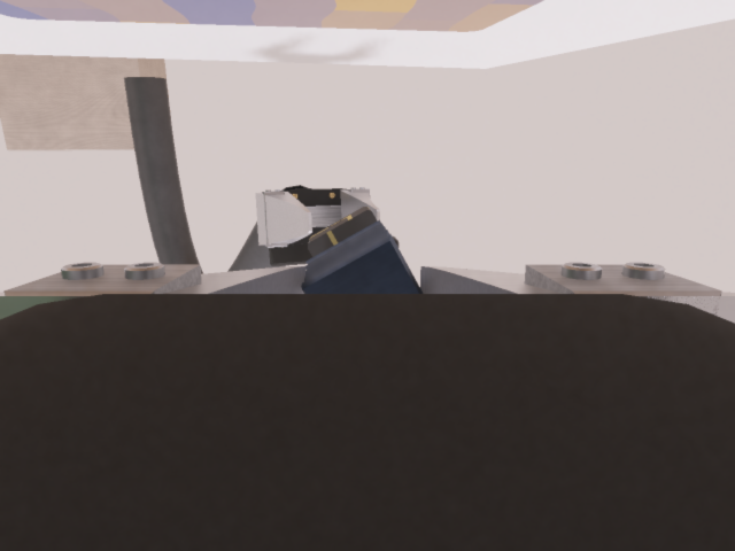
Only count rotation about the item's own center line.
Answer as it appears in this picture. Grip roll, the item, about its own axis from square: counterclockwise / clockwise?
counterclockwise
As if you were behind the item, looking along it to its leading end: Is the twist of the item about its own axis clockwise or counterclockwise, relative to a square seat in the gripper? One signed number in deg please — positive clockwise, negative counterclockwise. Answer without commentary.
-29.1
